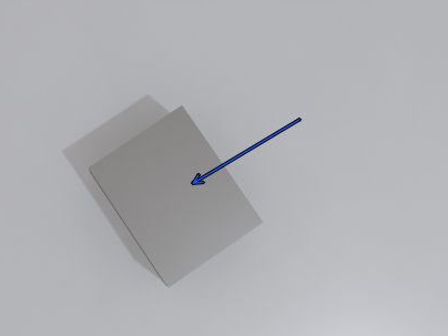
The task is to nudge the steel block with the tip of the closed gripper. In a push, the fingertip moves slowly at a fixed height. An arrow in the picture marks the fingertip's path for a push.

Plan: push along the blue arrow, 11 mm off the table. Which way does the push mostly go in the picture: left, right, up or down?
left

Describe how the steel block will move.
It slides along with almost no turn.
